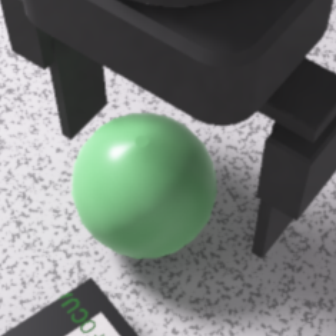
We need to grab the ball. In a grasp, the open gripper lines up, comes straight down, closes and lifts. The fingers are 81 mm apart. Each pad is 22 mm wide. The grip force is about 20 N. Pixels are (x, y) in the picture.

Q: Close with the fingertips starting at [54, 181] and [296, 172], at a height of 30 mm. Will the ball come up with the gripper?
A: Yes
